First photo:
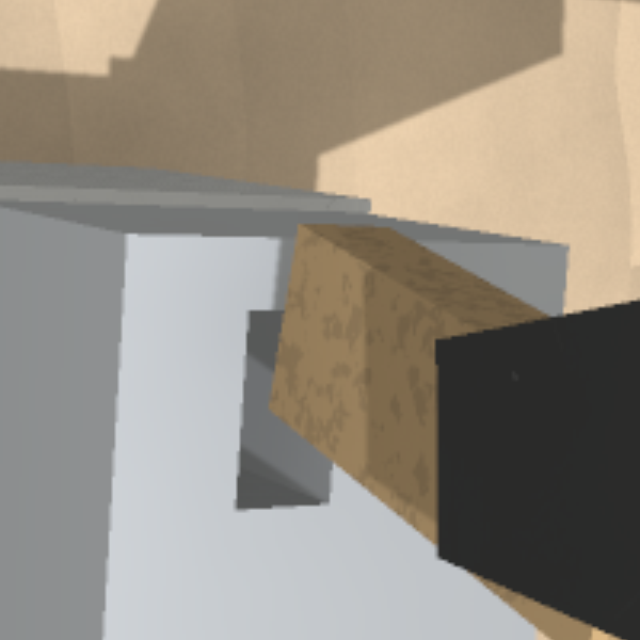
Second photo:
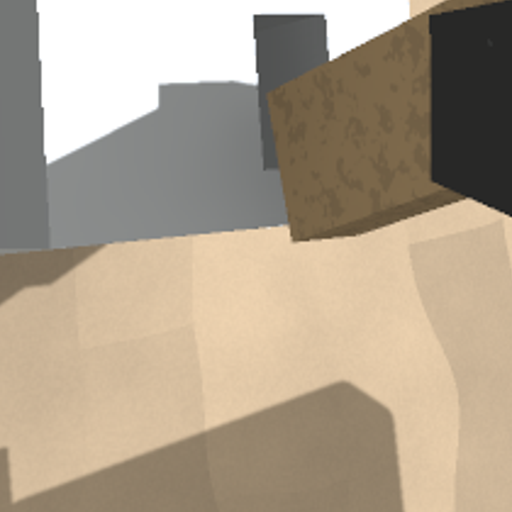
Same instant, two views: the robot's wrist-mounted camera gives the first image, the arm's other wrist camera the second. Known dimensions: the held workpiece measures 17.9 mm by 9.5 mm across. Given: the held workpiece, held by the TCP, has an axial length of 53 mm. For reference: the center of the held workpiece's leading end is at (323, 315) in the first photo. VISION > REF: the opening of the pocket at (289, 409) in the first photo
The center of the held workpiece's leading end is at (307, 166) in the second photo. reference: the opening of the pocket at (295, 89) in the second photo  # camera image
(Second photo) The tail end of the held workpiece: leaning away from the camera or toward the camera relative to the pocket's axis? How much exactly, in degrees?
4° away

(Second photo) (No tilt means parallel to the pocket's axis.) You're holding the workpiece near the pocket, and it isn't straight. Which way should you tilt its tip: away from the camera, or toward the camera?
away

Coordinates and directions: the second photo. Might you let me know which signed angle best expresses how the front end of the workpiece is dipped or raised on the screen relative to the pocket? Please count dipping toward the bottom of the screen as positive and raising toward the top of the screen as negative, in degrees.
+10°

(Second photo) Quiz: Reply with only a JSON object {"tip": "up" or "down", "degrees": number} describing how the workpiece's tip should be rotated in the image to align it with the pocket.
{"tip": "up", "degrees": 10}

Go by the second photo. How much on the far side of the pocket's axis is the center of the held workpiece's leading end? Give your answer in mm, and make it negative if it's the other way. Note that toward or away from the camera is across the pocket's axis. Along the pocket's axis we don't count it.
-1.6
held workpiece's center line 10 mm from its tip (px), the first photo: (375, 349)
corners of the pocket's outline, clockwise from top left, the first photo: (248, 310), (343, 310), (329, 504), (235, 510)
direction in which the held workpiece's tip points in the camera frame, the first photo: [-0.45, -0.30, 0.84]
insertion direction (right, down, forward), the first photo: [-0.52, -0.13, 0.84]
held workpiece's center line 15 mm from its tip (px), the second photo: (380, 135)
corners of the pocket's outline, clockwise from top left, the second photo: (252, 14), (325, 13), (337, 164), (263, 170)
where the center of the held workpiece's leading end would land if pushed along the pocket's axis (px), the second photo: (294, 167)
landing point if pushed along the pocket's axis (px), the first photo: (305, 310)

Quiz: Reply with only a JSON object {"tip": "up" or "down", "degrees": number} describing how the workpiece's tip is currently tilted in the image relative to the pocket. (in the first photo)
{"tip": "up", "degrees": 11}
